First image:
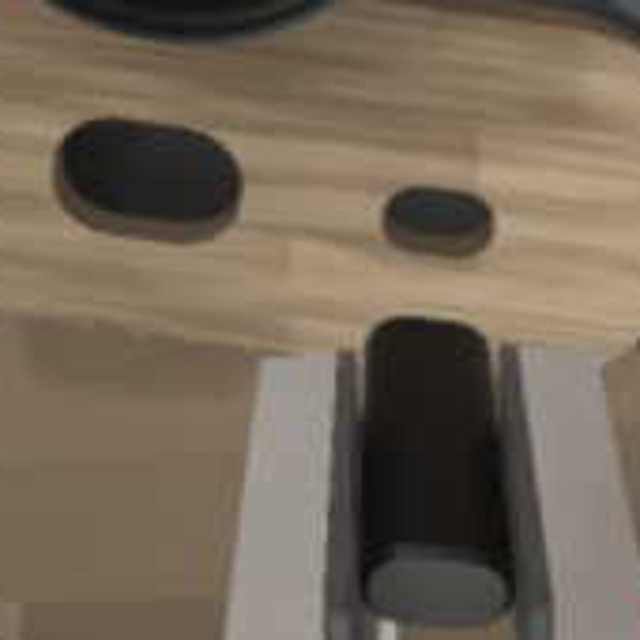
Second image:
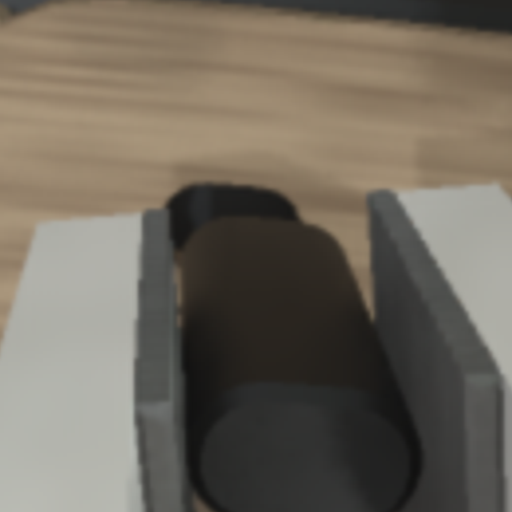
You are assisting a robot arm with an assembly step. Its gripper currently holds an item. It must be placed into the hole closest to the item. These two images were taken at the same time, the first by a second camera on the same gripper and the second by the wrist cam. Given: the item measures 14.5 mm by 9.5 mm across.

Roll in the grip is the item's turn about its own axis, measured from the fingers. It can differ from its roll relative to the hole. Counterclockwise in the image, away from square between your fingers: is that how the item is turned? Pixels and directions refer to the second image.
No
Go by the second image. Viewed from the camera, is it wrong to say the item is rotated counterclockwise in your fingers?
Yes
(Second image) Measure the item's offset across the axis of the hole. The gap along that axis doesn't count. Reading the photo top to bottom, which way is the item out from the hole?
Toward the top
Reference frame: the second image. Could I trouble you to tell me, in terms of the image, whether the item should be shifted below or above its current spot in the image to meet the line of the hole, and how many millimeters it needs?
Below, 3.3 mm
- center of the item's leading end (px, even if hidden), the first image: [427, 350]
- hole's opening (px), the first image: [438, 223]
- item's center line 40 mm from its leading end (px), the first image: [436, 563]
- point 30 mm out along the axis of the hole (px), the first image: [444, 338]
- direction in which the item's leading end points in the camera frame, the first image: [-0.12, -0.40, 0.91]
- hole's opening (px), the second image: [230, 231]
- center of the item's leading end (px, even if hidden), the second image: [263, 270]
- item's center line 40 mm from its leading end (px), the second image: [300, 437]
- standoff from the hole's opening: 2.72 cm
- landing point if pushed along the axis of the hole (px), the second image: [248, 199]
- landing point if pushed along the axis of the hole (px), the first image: [423, 245]
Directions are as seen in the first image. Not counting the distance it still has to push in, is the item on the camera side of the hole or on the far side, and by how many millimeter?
On the far side, 3.1 mm.
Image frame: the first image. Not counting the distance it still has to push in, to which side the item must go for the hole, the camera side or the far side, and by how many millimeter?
To the camera side, 3.1 mm.
